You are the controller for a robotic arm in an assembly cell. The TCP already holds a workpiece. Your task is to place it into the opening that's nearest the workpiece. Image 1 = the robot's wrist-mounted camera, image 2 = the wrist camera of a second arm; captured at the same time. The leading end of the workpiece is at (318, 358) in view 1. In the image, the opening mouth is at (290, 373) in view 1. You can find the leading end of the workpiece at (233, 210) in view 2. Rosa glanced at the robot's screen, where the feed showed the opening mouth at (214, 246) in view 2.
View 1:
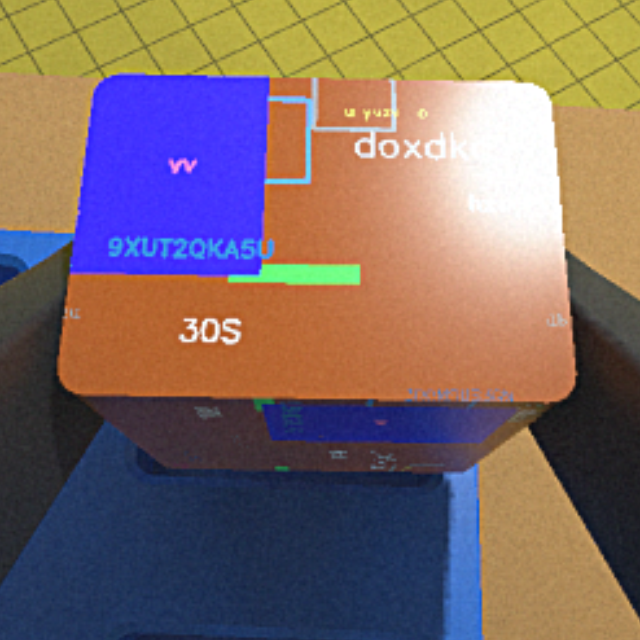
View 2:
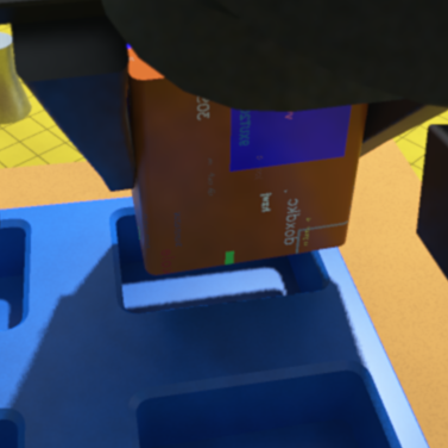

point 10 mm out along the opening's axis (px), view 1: (290, 359)
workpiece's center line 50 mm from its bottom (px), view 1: (319, 259)
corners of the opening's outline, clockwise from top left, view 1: (157, 269), (433, 284), (435, 487), (131, 472)
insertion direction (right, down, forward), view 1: [-0.05, 0.39, 0.92]
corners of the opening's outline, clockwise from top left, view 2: (114, 212), (289, 194), (326, 285), (124, 310)
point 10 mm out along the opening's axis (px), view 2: (215, 221)
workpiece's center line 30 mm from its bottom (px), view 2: (236, 127)
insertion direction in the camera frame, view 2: [-0.03, 0.81, 0.59]
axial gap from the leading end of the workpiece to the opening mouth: 14 mm
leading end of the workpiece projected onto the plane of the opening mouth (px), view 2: (231, 247)
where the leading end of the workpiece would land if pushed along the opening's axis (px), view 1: (315, 379)
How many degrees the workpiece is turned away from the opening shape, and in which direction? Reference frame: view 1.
2° counterclockwise
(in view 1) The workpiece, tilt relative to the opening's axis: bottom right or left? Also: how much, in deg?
right, 2°
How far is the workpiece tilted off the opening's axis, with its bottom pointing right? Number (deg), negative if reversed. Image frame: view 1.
2
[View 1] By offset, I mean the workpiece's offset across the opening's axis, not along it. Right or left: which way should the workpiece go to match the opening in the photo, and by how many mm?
Left, 5 mm
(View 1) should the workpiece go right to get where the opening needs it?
no
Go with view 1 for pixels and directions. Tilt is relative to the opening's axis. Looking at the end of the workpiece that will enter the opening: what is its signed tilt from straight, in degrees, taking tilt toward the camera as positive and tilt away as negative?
-2°
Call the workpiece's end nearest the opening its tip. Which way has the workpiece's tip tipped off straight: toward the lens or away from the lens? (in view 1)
Away from the lens, by 2°.
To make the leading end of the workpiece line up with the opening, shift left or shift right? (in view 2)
left
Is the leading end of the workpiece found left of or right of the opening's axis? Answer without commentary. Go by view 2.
right
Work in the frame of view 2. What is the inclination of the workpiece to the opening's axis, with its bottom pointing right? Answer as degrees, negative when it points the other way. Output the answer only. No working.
1
